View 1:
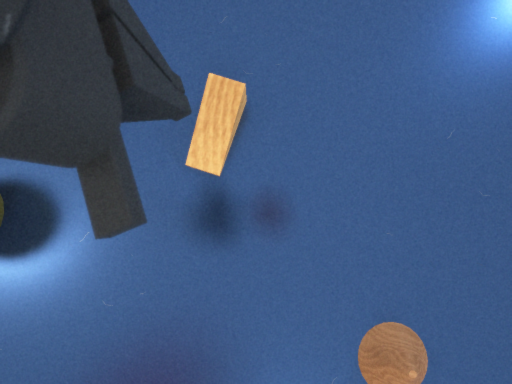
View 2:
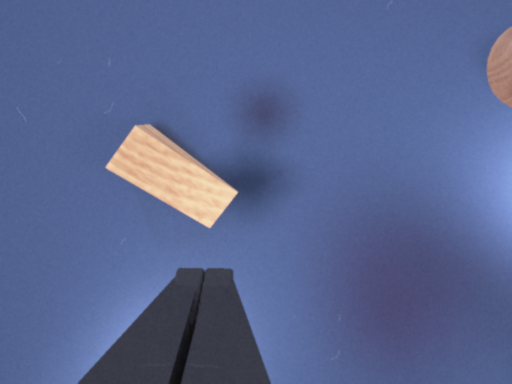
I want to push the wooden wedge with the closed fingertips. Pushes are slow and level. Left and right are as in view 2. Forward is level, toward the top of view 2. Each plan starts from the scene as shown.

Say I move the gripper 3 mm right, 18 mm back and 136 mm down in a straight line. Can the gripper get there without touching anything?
Yes

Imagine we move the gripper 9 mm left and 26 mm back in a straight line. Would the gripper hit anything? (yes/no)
no

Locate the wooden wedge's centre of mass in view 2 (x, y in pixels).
(164, 169)

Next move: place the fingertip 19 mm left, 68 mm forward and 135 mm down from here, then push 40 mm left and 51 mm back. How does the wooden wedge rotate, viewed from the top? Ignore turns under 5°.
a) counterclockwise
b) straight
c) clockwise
a

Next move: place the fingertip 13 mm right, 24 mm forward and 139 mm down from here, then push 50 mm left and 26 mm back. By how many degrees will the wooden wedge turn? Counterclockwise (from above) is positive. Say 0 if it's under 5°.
-53

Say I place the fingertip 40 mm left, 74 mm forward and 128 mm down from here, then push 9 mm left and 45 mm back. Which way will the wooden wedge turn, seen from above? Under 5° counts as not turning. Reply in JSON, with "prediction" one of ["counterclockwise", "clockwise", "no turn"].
{"prediction": "counterclockwise"}

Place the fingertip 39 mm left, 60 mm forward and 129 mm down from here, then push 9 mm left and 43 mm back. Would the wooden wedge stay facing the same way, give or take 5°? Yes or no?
No

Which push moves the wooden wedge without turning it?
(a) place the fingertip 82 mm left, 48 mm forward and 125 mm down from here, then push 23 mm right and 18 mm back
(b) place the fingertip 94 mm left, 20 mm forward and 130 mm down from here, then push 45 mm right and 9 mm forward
(a)

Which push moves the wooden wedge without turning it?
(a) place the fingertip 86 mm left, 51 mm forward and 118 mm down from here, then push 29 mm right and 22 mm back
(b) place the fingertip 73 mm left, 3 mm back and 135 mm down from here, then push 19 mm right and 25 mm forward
(a)
